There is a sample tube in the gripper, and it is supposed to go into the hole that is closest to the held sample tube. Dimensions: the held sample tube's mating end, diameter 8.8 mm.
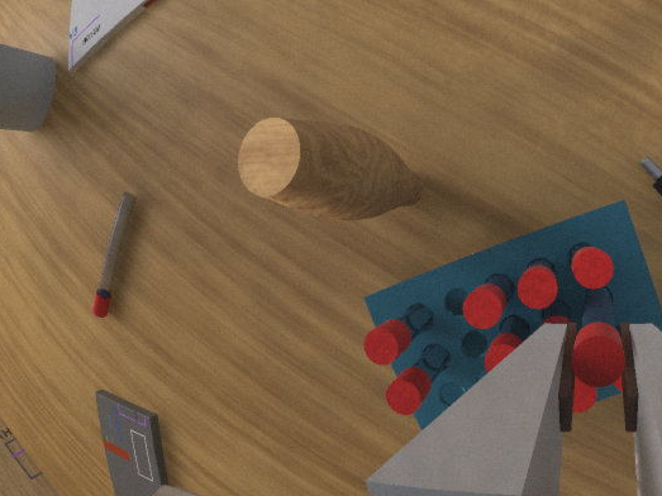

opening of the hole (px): (597, 299)
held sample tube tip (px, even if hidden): (598, 300)
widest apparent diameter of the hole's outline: 26 px
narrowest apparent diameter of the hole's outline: 26 px
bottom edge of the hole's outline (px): (597, 312)
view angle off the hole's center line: 11 degrees
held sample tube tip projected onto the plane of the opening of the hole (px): (597, 299)
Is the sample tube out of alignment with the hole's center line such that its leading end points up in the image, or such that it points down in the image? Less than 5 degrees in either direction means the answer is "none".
none
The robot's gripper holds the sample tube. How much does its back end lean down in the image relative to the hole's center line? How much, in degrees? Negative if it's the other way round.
0
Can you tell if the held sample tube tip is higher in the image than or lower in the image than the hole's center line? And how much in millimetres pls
0.0 mm
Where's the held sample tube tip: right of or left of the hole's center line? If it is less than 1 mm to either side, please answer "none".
none
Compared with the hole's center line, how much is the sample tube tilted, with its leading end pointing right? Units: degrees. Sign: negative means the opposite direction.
+6
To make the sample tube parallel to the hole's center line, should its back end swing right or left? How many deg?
right, 6 degrees
